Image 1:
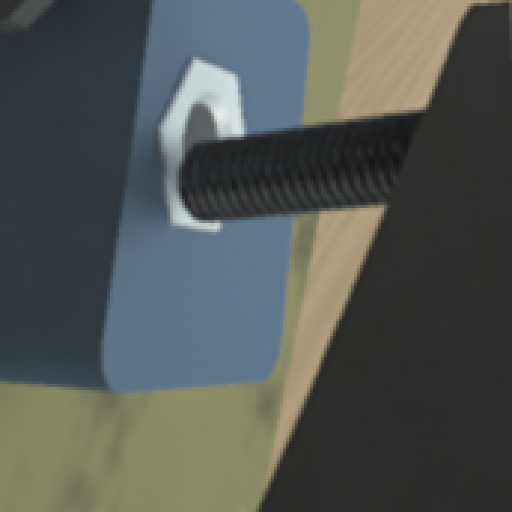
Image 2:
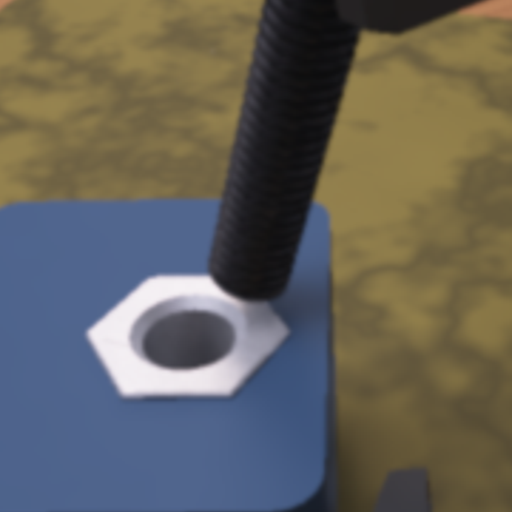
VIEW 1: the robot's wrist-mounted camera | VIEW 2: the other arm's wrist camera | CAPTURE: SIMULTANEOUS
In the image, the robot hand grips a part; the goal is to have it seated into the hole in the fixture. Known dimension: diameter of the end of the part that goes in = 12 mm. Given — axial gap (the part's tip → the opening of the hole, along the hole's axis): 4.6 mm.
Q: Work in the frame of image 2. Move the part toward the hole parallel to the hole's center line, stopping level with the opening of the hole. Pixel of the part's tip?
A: (250, 300)
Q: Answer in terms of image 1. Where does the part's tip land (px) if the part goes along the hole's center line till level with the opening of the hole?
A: (175, 181)
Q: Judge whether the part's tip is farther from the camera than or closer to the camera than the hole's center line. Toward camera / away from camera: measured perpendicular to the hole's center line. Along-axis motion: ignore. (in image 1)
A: Closer
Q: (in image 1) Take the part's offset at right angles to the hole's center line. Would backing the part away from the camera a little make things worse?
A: No
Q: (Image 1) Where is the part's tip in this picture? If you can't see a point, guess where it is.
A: (203, 182)
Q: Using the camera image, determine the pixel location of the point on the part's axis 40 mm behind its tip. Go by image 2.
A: (311, 24)
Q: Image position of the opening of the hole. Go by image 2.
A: (187, 330)
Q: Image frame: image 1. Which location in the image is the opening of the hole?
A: (207, 145)
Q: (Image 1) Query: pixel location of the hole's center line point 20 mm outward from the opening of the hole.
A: (327, 146)
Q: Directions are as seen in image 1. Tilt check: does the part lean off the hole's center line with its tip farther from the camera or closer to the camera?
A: Farther
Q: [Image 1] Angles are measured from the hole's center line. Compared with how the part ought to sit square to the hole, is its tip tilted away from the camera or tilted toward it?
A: Away from the camera
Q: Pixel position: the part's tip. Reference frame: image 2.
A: (248, 275)
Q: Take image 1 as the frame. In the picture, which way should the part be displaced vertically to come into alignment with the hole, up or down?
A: Up
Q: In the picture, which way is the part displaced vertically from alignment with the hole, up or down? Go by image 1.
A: Down
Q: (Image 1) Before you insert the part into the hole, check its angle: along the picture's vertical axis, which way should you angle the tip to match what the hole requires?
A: Up
